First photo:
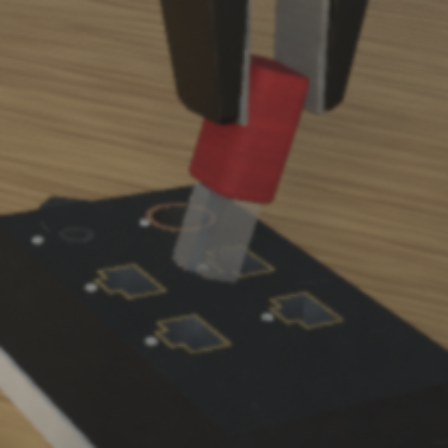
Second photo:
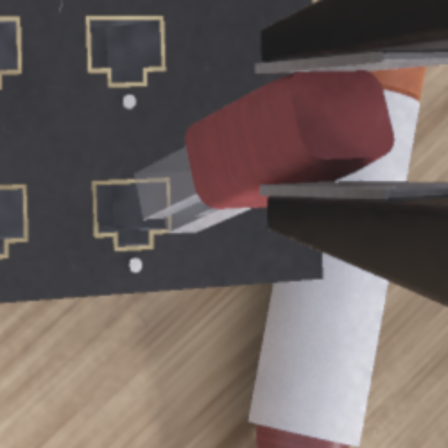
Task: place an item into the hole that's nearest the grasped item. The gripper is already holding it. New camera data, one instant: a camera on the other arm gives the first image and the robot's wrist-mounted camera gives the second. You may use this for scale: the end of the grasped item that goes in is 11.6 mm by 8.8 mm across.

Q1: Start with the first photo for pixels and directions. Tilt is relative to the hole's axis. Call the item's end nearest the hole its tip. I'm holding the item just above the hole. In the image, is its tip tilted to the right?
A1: No
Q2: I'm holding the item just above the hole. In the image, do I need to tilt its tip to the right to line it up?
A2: Yes
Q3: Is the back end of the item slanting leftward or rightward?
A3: It slants rightward.
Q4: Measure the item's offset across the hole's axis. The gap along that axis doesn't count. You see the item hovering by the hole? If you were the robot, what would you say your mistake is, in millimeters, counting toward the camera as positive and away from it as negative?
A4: -1.8 mm
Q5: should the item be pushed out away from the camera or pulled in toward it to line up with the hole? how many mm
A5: pulled in toward the camera, 1.8 mm
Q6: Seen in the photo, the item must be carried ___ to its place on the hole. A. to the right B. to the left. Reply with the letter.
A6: B
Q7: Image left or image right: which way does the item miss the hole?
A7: Image right
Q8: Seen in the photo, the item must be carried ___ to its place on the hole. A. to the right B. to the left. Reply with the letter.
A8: B
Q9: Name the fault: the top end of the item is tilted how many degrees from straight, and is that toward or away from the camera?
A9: 9 degrees away from the camera
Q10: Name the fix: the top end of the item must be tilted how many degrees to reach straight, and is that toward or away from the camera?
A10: 9 degrees toward the camera
